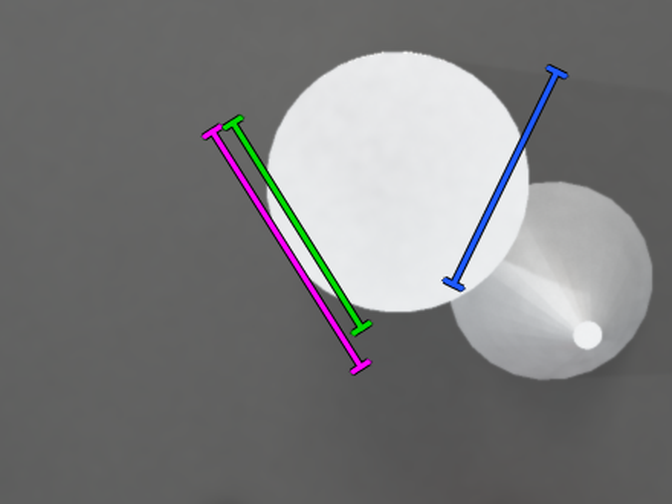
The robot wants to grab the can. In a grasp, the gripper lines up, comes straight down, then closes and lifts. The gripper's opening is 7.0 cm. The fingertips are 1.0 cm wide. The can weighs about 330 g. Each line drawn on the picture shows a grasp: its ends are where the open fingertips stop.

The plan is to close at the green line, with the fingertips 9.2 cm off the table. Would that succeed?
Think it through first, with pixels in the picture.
Open fingertips: (232, 122) and (361, 328)
Way in: clear.
The fingers overlap it by 3.0 cm from their tips.
They meet a corner or a slope.
That's too steep for friction to hold.
Answer: No
